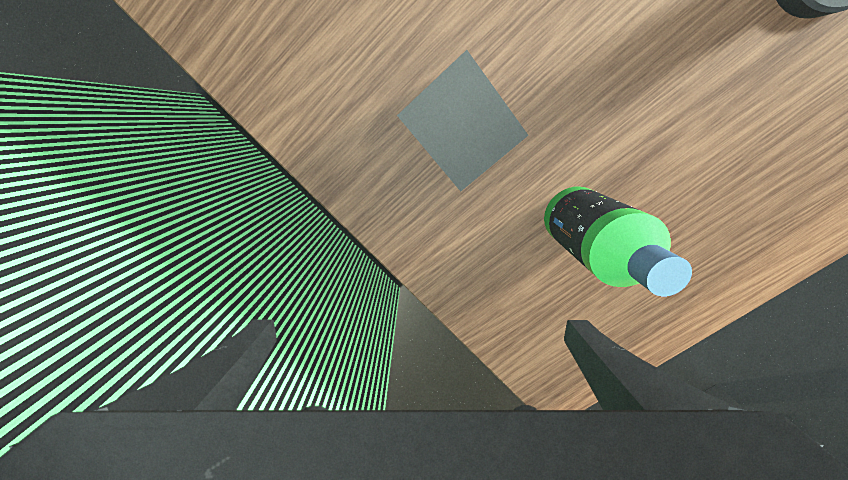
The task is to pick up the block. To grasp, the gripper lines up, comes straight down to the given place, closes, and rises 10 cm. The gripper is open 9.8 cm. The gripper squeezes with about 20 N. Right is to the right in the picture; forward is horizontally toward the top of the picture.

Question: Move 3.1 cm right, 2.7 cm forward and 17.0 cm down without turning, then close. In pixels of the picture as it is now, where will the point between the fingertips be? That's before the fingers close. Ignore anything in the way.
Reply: (460, 171)

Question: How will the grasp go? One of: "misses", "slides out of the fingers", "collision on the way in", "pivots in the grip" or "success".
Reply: slides out of the fingers
